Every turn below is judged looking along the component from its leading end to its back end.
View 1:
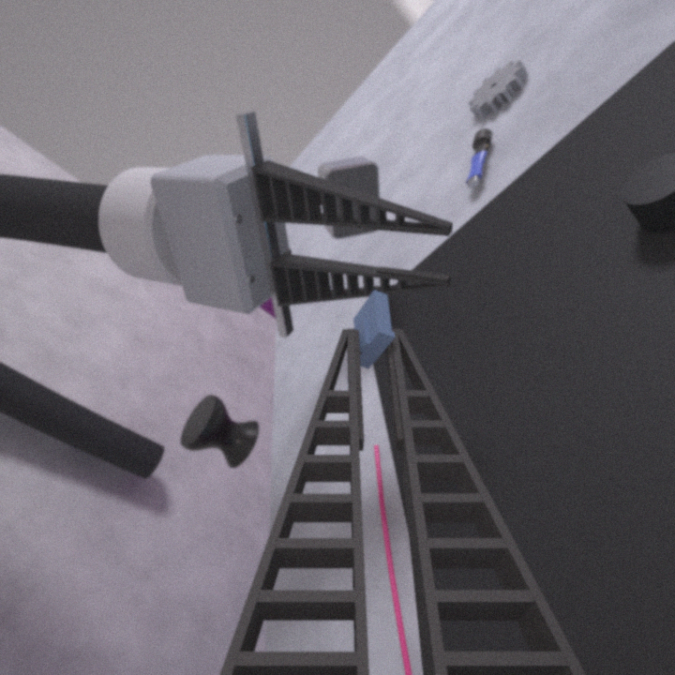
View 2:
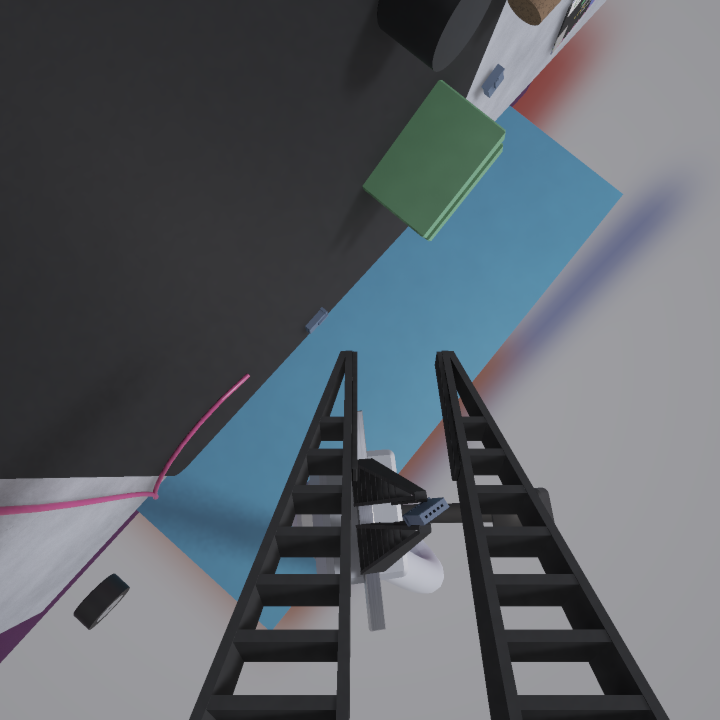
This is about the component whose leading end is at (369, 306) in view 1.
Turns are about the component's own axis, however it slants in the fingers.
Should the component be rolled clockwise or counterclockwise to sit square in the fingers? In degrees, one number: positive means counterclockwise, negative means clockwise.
-27
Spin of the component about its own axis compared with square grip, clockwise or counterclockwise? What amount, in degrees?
Counterclockwise, 27 degrees
